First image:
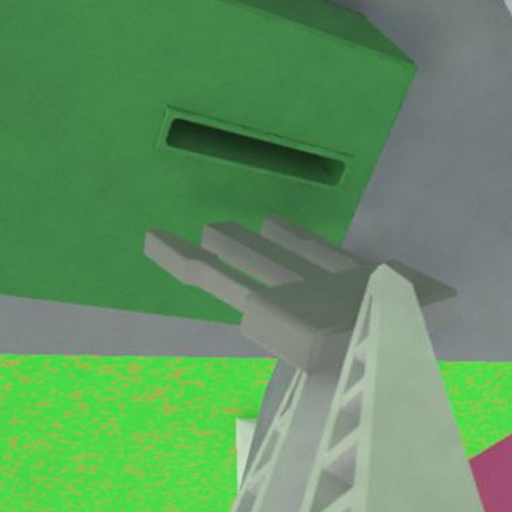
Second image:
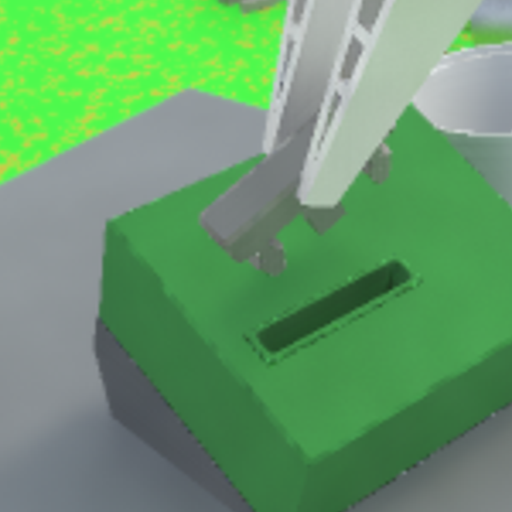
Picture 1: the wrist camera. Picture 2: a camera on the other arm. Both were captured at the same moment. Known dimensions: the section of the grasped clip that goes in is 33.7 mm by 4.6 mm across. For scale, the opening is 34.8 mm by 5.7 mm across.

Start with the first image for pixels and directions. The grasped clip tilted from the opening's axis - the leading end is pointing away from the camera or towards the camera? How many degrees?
Towards, 10°
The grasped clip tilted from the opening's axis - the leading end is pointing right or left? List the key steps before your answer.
Leading end at (215, 232)
30 mm back along its center line: (334, 297)
If it were straight, that would be at (251, 328)
The difference has a component of 88.4 px right
At about 6.27 px/mm, that's 88.4 / 6.27 = 14.1 mm
Its tail end leans asin(14.1 / 30) = 28° that way, so its leading end points left
Answer: Left
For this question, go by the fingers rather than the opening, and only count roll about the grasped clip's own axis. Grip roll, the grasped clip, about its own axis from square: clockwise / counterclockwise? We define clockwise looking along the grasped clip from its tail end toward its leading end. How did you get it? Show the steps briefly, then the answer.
Across its leading end, its midline runs from (213, 244) to (216, 221)
Square in the fingers, that would run from (211, 244) to (218, 221)
So it's rolled about 8° counterclockwise
Answer: Counterclockwise
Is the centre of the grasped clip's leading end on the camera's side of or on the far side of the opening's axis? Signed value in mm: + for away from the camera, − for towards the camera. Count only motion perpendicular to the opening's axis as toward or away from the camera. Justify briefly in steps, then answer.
The first image: leading end at (215, 232), opening at (260, 154)
The second image: leading end at (325, 217), opening at (336, 304)
Let g be the gap along the axis, d the offset away from the first image's camera, and s the offset to the right in the first image
s ≈ -13.7 mm
In the first image it looks 8.8 mm out along the axis: 0.47 g + 0.88 d + 0.08 s = 8.8
In the second image it looks 16.2 mm out along the axis: 0.59 g + 0.01 d - 0.81 s = 16.2
Solving: g = 8.5 mm, d = 6.7 mm
Answer: 6.7
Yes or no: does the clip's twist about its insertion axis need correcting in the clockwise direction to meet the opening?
Yes
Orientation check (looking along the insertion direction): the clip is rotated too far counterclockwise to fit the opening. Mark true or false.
True
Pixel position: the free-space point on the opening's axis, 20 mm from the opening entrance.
(287, 204)
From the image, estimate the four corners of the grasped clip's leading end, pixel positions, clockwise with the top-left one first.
(146, 230), (276, 213), (272, 235), (143, 255)
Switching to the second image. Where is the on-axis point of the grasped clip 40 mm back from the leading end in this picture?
(297, 162)
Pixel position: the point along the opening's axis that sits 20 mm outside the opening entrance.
(353, 243)
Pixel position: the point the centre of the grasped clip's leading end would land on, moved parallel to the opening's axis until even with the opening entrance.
(319, 243)
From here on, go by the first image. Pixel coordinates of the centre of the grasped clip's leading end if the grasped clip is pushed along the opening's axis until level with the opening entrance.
(206, 210)
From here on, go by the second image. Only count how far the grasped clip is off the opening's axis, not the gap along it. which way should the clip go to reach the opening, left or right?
right
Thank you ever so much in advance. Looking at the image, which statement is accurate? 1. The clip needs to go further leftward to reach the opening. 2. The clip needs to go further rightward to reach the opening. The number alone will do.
2
